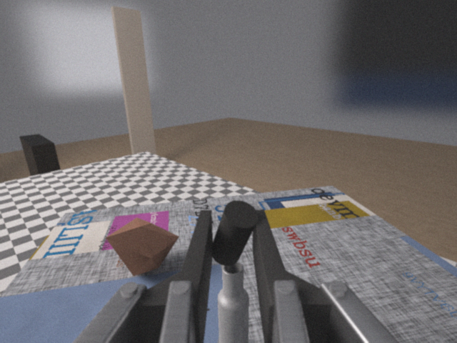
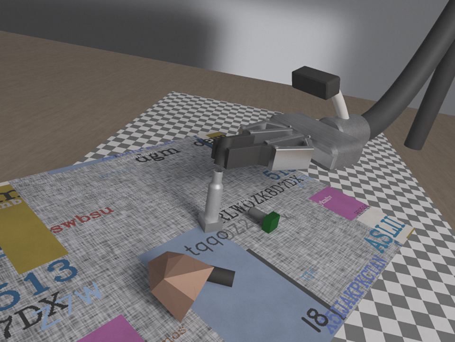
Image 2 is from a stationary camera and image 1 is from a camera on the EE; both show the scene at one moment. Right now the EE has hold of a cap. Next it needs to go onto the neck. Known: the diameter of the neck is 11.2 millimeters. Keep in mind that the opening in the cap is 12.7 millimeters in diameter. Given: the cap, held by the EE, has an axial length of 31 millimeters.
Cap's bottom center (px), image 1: (225, 252)
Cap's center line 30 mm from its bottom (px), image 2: (227, 138)
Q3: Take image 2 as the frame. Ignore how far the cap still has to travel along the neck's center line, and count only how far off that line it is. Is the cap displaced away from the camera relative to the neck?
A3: No
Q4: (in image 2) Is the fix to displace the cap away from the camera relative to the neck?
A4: Yes
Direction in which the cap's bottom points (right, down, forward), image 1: [-0.24, 0.74, 0.62]
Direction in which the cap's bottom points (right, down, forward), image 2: [-0.26, 0.96, 0.05]
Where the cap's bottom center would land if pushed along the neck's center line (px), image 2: (219, 172)
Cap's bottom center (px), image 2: (220, 165)
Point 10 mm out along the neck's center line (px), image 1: (232, 251)
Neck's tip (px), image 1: (232, 267)
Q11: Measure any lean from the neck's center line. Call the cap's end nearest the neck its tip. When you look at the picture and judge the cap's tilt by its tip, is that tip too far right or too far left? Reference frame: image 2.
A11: The tip is too far left.
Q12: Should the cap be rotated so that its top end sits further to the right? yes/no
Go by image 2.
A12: no
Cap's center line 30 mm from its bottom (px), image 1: (241, 214)
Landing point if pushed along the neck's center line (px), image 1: (225, 266)
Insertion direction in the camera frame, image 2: [-0.15, 0.88, 0.46]
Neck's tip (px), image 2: (218, 170)
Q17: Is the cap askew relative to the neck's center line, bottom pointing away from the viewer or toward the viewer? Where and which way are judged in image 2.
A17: Toward
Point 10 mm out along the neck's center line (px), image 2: (219, 162)
